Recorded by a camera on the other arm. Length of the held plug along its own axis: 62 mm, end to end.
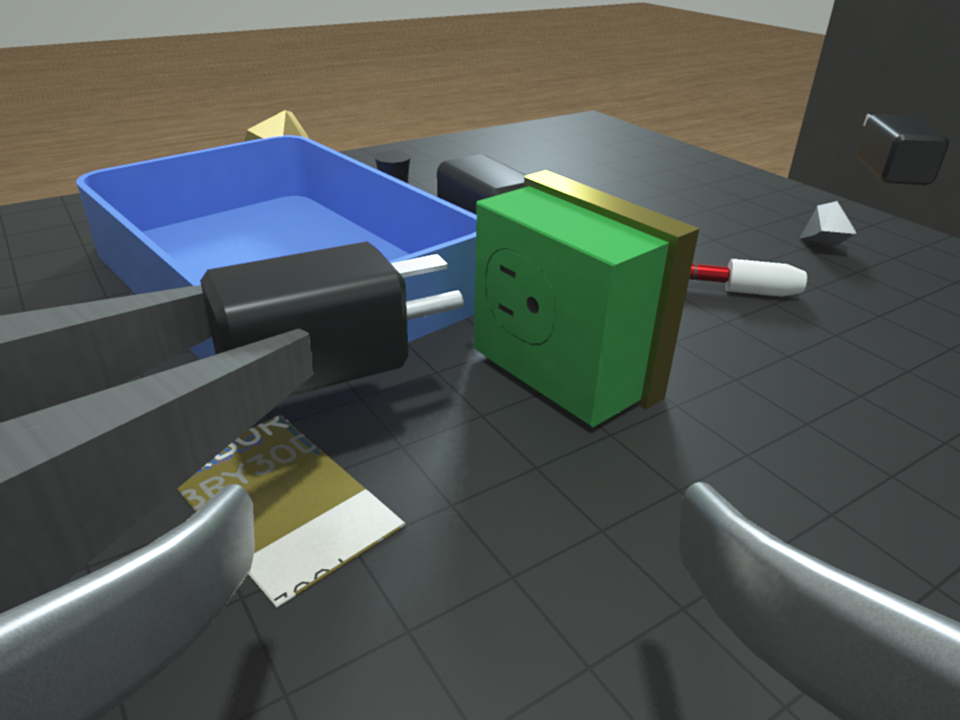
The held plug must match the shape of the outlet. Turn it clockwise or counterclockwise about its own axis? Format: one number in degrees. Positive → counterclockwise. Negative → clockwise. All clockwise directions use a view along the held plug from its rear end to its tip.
0
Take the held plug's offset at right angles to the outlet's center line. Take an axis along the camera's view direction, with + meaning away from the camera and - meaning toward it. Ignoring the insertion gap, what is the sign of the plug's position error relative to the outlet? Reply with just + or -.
+
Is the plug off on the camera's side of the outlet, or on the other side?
the other side
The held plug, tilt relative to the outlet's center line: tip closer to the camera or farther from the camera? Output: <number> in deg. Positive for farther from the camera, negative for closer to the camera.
-11
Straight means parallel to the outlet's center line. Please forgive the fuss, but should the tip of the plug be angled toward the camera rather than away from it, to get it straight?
No
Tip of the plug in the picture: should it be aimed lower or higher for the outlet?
higher
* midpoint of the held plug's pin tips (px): x=451, y=289
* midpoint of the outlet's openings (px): x=518, y=297
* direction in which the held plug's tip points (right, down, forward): [0.89, -0.23, 0.40]
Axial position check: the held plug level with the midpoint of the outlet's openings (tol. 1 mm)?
no
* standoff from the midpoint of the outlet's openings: 20 mm
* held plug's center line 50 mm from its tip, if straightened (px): x=284, y=350
